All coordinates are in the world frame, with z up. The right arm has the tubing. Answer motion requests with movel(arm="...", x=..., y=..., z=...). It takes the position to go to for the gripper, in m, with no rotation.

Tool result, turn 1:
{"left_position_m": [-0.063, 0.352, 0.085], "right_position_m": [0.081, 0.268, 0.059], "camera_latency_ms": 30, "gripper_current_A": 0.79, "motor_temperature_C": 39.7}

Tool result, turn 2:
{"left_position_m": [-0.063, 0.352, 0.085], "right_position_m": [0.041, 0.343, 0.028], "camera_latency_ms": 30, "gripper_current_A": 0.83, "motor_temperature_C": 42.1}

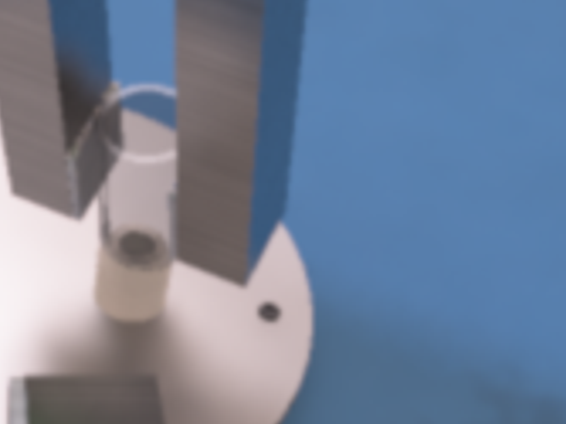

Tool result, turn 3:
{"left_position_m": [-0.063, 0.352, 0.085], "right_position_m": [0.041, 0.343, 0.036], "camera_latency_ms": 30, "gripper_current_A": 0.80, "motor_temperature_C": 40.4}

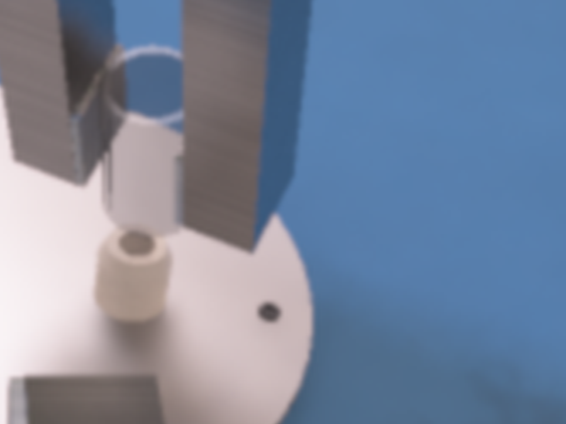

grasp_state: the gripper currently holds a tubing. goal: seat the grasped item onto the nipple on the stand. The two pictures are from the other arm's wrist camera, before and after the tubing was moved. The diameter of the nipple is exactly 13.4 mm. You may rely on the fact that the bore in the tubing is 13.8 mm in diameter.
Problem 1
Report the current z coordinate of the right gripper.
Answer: 0.036
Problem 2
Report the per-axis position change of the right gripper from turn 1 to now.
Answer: [-0.040, 0.075, -0.023]
